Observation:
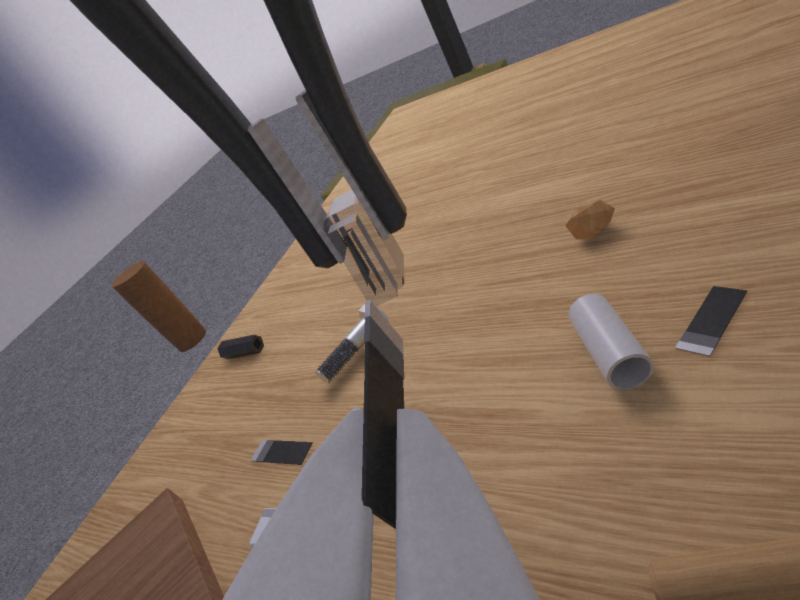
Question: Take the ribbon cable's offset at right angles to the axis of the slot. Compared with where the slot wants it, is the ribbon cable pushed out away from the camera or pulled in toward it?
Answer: Pushed out

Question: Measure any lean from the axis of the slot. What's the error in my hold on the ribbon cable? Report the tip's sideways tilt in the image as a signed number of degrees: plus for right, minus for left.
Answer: -3.7°

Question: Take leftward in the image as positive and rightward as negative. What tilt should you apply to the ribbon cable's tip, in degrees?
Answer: -3.7°

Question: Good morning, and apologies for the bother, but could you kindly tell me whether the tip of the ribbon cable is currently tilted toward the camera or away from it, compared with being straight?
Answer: Toward

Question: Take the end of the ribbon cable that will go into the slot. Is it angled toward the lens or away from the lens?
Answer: Toward the lens

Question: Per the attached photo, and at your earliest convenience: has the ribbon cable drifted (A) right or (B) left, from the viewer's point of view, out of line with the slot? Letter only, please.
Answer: A

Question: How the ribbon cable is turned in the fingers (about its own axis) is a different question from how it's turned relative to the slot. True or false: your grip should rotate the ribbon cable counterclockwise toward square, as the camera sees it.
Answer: False

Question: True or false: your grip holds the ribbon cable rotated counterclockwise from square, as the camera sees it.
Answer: True

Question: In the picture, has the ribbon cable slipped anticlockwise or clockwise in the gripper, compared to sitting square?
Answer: anticlockwise
